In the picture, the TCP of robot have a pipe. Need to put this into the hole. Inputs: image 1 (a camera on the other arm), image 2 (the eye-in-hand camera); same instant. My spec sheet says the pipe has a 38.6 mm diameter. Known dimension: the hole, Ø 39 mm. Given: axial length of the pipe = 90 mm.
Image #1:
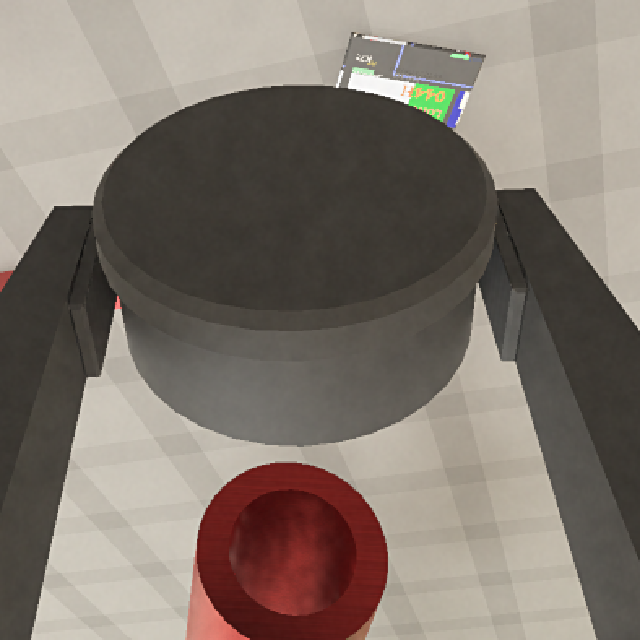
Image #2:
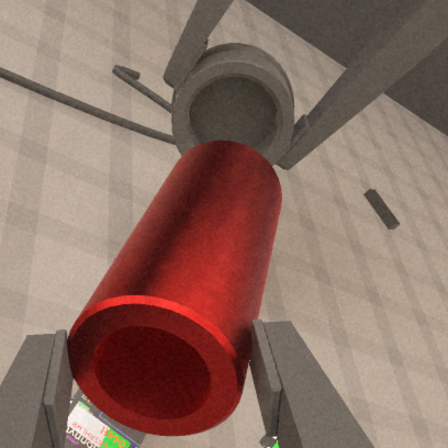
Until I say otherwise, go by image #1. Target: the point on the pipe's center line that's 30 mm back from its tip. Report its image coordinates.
[276, 618]

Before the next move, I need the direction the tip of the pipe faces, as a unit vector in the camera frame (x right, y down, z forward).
[0.13, -0.79, -0.60]

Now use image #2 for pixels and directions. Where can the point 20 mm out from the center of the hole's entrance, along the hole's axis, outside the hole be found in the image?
[232, 143]

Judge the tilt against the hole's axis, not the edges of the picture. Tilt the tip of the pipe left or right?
Left

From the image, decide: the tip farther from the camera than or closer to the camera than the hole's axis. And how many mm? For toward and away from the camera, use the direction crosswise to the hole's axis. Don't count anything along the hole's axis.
closer, 0.4 mm

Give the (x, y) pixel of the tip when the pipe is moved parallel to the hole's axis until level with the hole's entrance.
[224, 124]

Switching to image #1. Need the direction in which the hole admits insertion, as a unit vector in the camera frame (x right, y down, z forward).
[-0.03, -0.83, -0.55]

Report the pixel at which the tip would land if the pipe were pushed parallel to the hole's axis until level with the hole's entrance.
[279, 297]

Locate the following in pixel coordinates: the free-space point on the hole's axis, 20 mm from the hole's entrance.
[301, 392]

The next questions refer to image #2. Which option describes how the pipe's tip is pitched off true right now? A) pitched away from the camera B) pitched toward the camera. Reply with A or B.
A

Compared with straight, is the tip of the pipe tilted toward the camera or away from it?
The tip is tilted 3° away from the camera.

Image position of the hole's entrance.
[232, 125]

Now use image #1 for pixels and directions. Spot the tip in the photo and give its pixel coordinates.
[293, 548]

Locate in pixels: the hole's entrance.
[298, 304]

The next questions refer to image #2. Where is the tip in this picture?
[223, 197]

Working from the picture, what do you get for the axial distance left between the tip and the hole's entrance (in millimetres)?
67.8 mm

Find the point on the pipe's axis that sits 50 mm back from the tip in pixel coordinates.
[191, 275]
